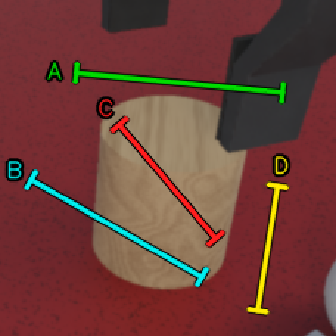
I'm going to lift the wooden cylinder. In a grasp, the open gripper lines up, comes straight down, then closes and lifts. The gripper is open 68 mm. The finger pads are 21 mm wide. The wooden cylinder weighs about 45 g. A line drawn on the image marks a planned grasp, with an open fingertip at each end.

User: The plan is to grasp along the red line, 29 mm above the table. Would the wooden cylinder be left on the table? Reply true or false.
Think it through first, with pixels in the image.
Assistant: Open fingertips: (119, 124) and (215, 238)
Way in: clear.
The fingers overlap it by 17 mm from their tips.
Width at the pads: 45 mm
Once gripped, the pads press on it head-on.
Weight: about 45 g
Center of mass: (165, 190), 1 mm horizontally from the middle of where it's gripped
The pads can hold that.
Answer: false
